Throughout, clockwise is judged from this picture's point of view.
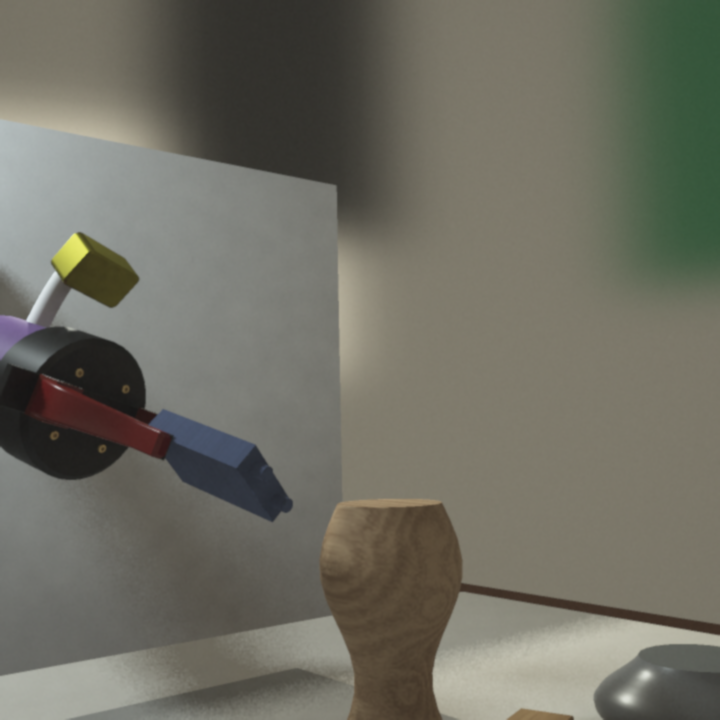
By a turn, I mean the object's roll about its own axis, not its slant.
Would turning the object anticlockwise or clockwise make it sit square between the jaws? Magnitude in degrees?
28° anticlockwise
